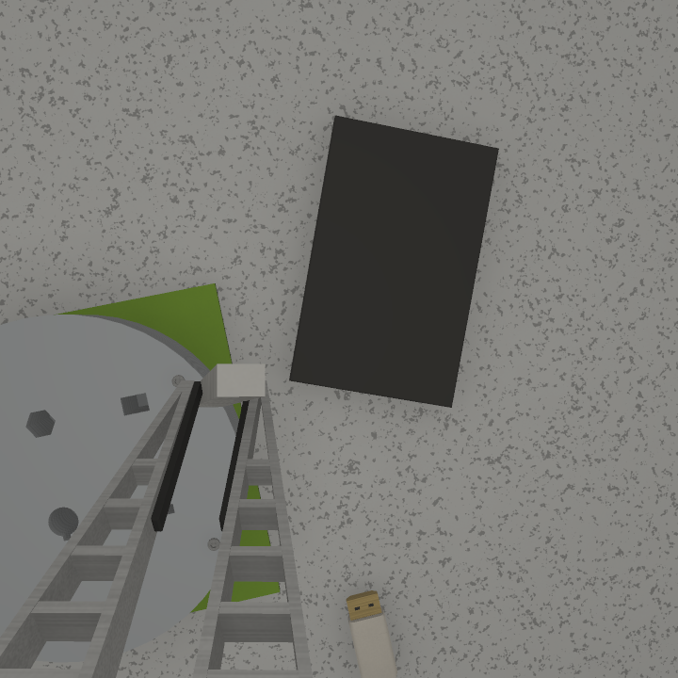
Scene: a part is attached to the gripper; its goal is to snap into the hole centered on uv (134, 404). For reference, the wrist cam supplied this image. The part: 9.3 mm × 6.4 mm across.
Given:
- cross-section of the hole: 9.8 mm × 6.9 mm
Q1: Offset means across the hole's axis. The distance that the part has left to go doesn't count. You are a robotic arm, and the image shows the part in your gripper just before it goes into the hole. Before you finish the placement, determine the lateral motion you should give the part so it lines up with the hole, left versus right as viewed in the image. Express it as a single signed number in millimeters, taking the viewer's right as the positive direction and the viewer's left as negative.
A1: -32.7 mm
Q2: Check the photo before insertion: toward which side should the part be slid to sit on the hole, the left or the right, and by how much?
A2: The left, 32.7 mm
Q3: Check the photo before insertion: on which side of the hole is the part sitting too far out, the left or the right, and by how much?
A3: The right, 32.7 mm
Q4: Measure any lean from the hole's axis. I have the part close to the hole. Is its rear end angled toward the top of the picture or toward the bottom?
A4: Top
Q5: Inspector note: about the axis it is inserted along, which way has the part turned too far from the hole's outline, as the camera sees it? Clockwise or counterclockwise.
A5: clockwise
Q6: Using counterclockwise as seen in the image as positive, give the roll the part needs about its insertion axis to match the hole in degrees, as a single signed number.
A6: 11.8
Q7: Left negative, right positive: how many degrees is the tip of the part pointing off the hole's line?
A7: -12.1°
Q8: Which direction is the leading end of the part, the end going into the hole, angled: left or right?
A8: left
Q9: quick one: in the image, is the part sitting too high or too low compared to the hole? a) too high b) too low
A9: a
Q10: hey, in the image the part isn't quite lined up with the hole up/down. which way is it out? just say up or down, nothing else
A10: up
